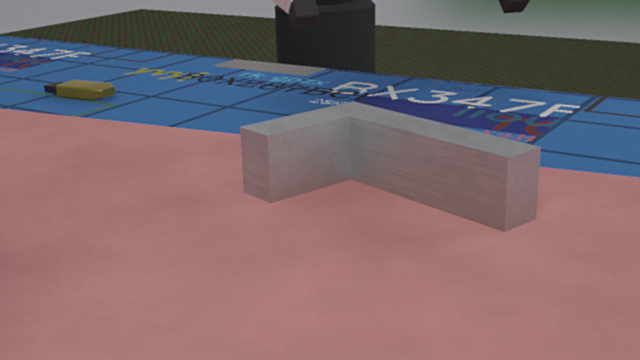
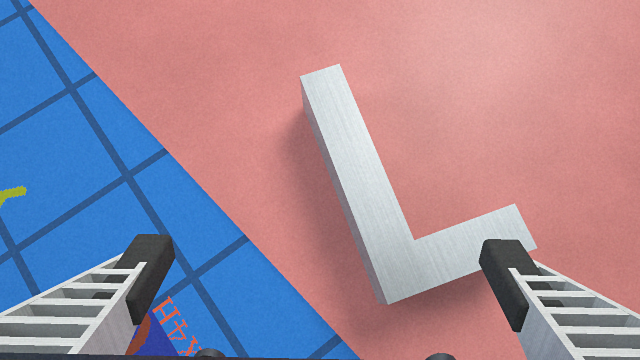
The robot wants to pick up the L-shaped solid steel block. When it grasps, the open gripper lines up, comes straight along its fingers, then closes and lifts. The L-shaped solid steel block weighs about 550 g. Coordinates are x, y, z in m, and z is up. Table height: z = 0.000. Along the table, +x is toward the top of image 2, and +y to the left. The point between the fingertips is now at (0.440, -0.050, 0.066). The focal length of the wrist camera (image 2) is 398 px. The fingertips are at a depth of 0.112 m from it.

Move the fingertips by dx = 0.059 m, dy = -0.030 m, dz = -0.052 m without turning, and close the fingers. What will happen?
It's held firmly, and lifts cleanly.
